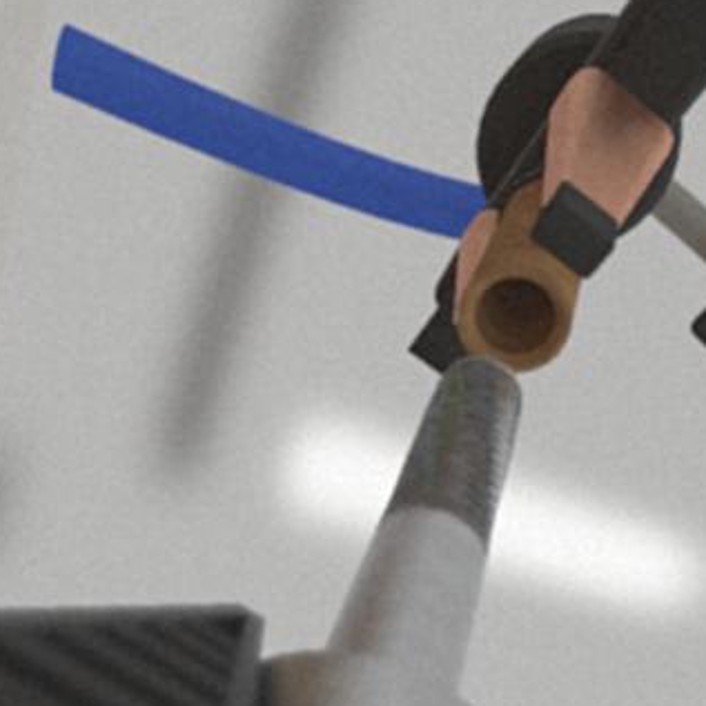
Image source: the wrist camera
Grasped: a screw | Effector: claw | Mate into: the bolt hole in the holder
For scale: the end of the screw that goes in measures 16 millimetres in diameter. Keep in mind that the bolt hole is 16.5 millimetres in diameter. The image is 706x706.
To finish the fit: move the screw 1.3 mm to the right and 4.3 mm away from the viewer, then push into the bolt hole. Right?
Not yet. That move goes the wrong way. Swing the screw's rear end 4 deg away from the viewer, pivoting on its tip. Shift the screw 1.3 mm to the right and 4.3 mm toward the viewer. Then guide it straight in.
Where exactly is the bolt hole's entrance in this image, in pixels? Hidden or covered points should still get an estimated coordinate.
(513, 321)
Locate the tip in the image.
(479, 396)
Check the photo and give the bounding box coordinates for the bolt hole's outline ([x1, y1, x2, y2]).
[472, 280, 555, 359]
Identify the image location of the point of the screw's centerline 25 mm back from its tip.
(457, 465)
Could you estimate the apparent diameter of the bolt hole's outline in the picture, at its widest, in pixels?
83
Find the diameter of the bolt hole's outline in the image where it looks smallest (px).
78
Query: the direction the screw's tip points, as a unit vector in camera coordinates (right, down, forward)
[0.24, -0.59, 0.77]
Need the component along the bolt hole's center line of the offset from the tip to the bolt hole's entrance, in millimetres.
24.6
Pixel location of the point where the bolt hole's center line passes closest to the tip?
(493, 377)
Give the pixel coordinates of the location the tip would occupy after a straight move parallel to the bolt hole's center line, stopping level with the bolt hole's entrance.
(500, 338)
